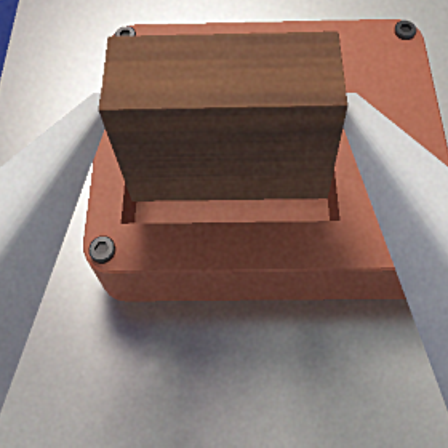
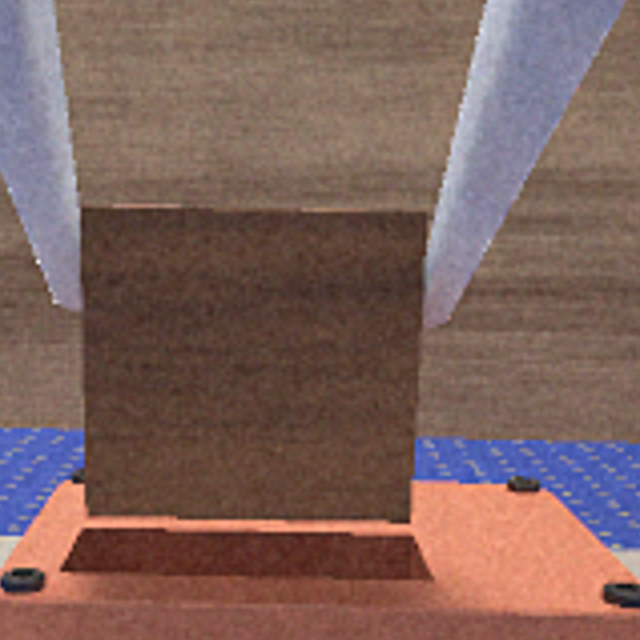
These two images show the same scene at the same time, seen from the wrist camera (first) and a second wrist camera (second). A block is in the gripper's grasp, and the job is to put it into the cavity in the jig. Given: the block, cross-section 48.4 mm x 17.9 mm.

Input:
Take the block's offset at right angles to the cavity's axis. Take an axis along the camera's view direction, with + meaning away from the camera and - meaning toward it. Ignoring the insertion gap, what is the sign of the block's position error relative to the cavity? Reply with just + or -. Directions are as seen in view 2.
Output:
-
